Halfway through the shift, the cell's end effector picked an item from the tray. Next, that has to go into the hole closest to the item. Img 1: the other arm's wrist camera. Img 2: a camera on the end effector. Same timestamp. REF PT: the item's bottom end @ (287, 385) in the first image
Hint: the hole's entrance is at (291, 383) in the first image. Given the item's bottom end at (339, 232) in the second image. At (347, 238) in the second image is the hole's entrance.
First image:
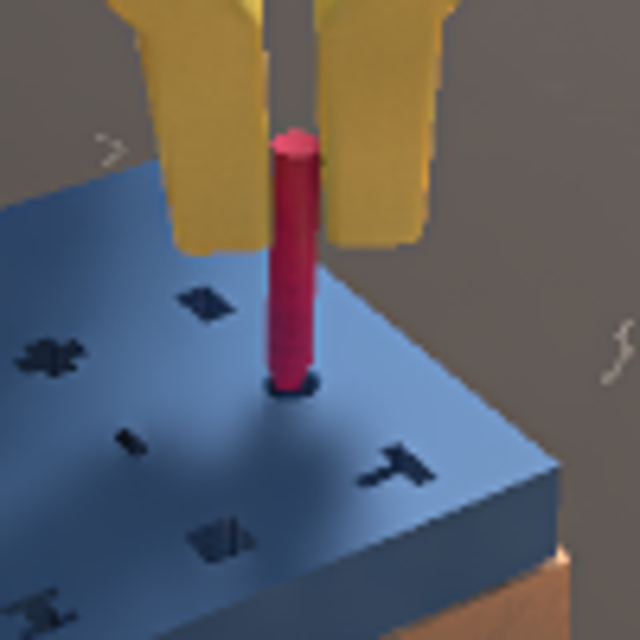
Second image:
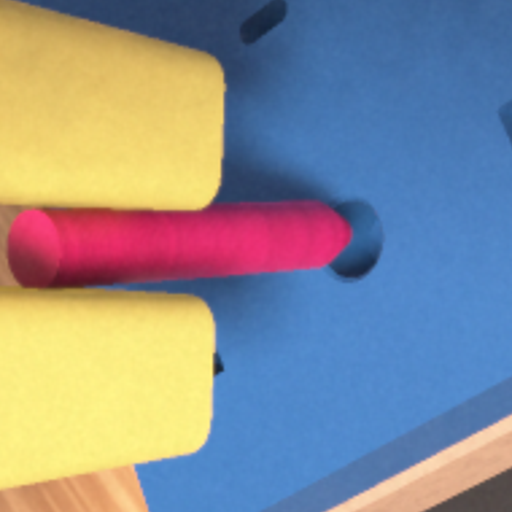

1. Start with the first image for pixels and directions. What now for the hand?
Tilt the item's rear end 4° to the left, pivoting on its tip. Move the item 1 mm away from the viewer. Then slide it straight in.

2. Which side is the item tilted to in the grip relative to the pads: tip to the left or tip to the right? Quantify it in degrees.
4° left
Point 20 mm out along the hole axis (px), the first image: (283, 220)
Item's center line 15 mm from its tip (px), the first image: (292, 265)
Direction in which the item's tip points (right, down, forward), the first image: [-0.07, 0.84, 0.53]
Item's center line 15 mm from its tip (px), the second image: (197, 240)
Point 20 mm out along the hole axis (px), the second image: (158, 228)
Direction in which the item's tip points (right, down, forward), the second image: [0.64, -0.03, 0.77]
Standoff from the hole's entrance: 0 mm
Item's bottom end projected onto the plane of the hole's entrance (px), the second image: (341, 233)
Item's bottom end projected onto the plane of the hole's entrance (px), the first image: (287, 387)

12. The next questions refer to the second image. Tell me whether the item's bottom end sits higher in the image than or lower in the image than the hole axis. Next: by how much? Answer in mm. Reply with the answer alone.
0 mm

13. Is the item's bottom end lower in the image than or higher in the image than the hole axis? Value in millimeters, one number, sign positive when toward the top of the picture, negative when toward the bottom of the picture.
0
